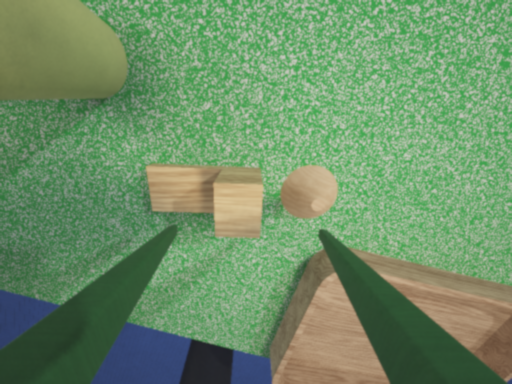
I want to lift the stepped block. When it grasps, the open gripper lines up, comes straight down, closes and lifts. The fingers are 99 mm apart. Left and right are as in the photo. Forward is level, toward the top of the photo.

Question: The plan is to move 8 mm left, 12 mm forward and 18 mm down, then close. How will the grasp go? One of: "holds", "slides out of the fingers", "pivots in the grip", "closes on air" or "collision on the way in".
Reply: holds
